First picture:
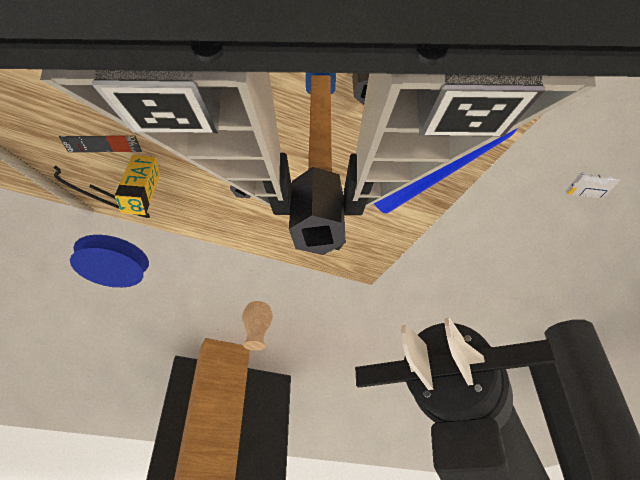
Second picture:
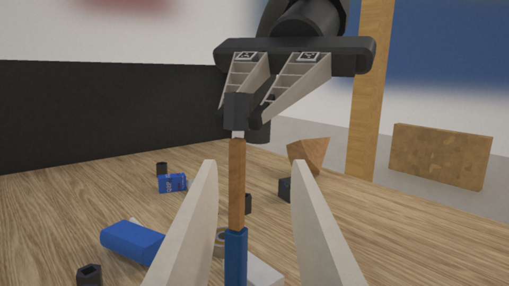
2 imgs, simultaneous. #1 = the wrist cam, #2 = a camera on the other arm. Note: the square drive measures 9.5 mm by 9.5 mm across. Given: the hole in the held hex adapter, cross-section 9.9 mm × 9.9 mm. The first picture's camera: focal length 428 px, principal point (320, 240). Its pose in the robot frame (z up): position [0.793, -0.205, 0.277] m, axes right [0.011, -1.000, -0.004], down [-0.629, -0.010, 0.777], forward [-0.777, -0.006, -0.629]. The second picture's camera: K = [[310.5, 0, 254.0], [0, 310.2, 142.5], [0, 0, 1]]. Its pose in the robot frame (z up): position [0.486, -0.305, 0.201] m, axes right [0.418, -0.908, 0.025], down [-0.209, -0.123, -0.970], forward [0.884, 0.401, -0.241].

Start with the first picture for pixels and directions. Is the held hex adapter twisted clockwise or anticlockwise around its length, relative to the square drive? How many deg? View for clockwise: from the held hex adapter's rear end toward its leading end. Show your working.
Across its leading end, its midline runs from (294, 190) to (341, 184)
Matched to the square drive, that would run from (294, 187) to (341, 187)
So it's rolled about 11° anticlockwise
So: anticlockwise, 11°
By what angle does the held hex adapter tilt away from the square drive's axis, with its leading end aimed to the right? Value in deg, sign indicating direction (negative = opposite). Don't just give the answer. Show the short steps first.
Leading end at (318, 187)
20 mm back along its center line: (317, 225)
If it were straight, that would be at (317, 226)
The difference has a component of 0.2 px to the right
At about 2.8 px/mm, that's 0.2 / 2.8 = 0.1 mm
Its rear end leans asin(0.1 / 20) = 0° that way
So: 0
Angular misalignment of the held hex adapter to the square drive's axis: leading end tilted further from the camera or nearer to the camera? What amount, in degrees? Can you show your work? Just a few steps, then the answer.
If it were straight, the held hex adapter would be seen about 44° from end-on
It's seen about 42° from end-on
Its rear end leans 44 - 42 = 2° nearer to the camera, so its leading end points further from the camera
So: further, 2°
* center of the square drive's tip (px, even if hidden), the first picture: (320, 179)
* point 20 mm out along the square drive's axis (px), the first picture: (319, 217)
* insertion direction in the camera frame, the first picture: [0.00, -0.78, 0.63]
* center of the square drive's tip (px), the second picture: (237, 138)
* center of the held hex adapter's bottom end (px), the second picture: (237, 128)
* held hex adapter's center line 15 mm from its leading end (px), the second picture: (238, 107)
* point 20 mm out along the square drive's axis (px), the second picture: (237, 110)
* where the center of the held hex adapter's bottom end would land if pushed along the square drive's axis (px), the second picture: (237, 137)
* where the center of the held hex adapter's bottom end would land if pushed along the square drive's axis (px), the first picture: (318, 176)
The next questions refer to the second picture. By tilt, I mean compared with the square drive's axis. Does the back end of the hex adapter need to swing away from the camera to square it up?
No
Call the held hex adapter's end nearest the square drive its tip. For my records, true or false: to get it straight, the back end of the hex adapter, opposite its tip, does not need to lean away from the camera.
True
